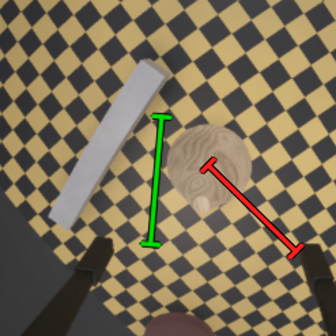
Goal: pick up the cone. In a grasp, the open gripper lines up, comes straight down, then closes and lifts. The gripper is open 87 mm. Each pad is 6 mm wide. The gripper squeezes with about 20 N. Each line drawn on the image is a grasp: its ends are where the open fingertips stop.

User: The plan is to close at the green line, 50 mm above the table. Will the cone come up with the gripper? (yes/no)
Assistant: no
